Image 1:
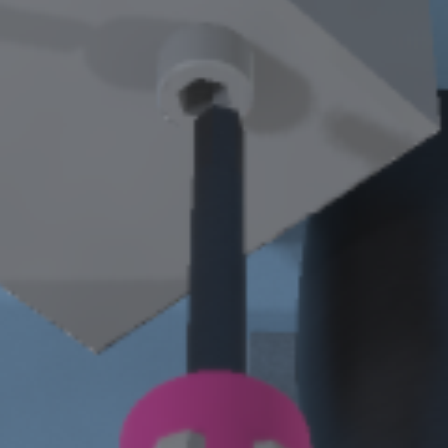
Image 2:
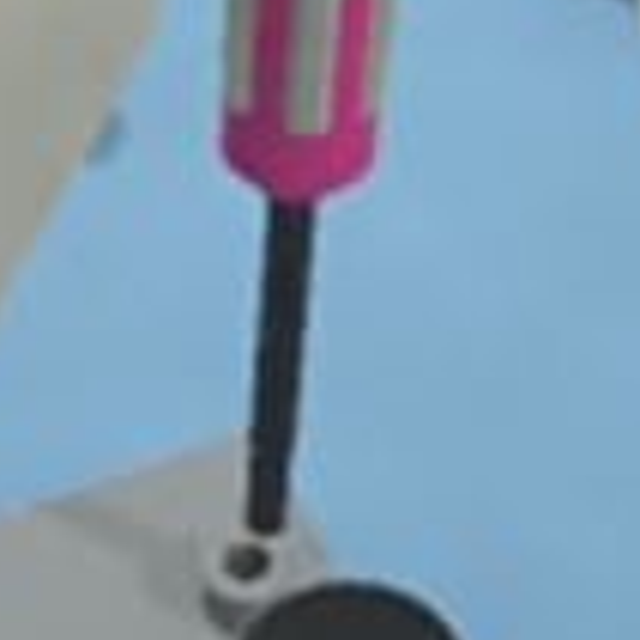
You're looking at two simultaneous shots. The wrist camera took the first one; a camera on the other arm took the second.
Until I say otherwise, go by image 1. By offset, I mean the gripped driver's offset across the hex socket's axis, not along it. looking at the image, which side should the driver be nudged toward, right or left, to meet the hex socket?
left
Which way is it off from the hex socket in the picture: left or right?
Right
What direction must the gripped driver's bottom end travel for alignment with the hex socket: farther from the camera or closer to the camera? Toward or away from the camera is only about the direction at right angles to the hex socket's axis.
farther
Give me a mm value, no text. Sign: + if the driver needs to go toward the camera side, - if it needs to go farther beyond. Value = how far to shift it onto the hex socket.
-1
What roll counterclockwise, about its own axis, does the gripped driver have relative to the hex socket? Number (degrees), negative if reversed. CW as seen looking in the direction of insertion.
0
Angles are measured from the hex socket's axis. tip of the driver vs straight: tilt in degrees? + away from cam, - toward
+10°
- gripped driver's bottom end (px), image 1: x=219, y=123
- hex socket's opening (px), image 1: x=204, y=98
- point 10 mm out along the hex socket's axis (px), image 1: x=201, y=173
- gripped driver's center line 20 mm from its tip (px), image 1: x=217, y=253
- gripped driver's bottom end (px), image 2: x=265, y=524
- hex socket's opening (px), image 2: x=246, y=562
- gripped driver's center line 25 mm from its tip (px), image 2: x=282, y=317
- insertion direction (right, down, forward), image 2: [-0.01, 0.78, 0.63]
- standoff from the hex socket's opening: 5 mm
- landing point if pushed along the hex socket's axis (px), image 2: x=265, y=556
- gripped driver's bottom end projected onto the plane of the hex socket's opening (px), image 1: x=220, y=88
